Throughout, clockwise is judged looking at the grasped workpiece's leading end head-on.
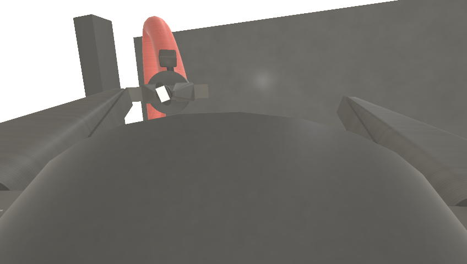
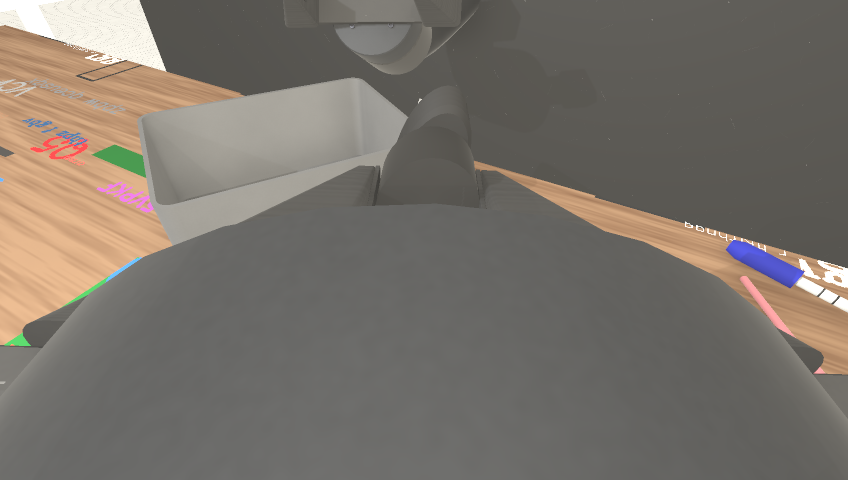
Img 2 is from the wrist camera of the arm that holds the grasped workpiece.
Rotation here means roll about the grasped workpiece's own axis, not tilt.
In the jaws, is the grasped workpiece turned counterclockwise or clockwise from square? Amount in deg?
18° counterclockwise
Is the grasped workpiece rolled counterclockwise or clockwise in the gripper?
counterclockwise
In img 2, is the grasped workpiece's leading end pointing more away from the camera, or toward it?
away
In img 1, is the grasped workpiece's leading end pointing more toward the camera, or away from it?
toward
